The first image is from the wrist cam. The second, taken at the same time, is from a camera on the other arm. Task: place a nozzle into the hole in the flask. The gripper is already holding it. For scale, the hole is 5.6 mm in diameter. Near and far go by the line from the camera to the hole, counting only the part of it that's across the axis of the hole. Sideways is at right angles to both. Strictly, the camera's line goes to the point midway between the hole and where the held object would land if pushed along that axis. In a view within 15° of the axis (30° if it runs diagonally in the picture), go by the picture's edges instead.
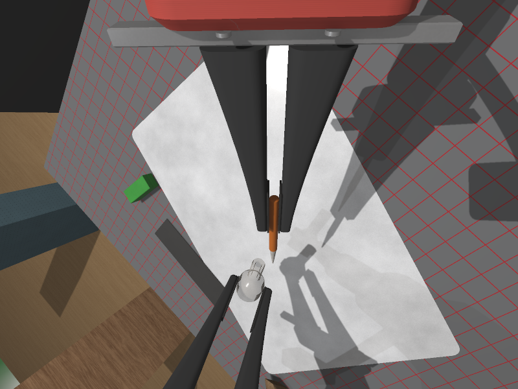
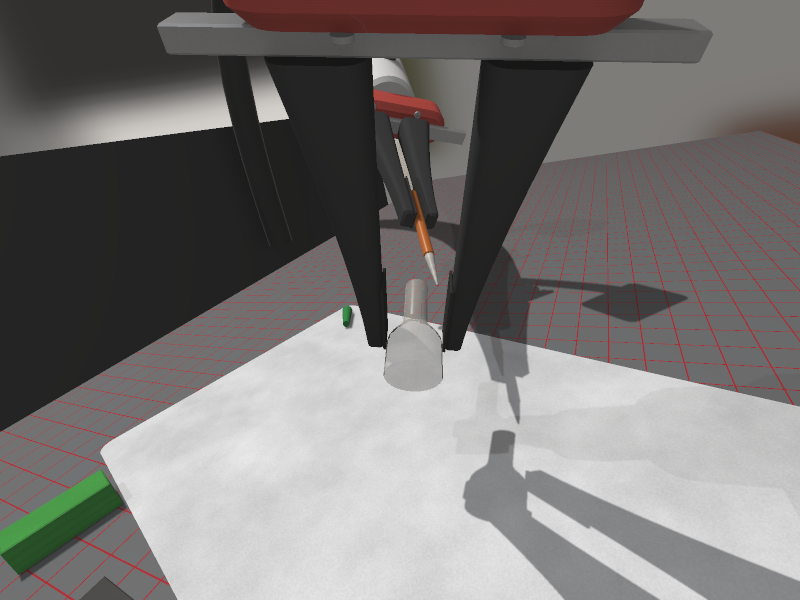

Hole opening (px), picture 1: (258, 264)
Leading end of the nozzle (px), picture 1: (272, 262)
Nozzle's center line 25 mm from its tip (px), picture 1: (273, 245)
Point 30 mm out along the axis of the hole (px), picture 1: (266, 244)
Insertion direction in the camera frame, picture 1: [-0.18, 0.66, 0.73]
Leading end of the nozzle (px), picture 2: (437, 285)
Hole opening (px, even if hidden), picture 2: (416, 286)
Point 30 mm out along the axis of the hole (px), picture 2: (418, 246)
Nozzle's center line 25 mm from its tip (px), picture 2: (427, 250)
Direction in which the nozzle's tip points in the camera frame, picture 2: [0.15, 0.76, -0.63]
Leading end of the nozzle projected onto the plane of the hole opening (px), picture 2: (437, 291)
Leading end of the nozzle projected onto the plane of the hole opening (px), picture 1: (271, 265)
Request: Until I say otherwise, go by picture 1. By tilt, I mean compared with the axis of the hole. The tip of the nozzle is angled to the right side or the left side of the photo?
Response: It is angled to the right side.
